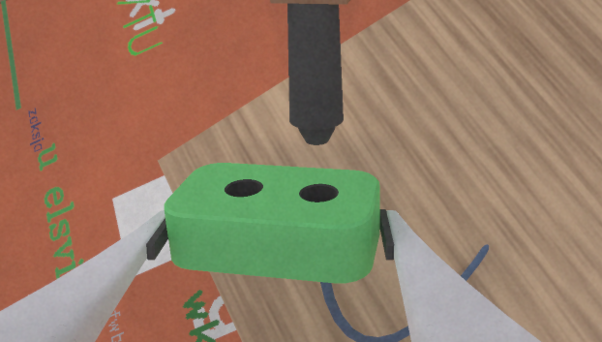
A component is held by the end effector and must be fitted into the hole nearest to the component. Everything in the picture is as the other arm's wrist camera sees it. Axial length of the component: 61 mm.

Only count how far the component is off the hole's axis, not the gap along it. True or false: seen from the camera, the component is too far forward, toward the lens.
True

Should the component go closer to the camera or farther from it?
Farther

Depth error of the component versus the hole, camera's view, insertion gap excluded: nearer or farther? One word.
nearer
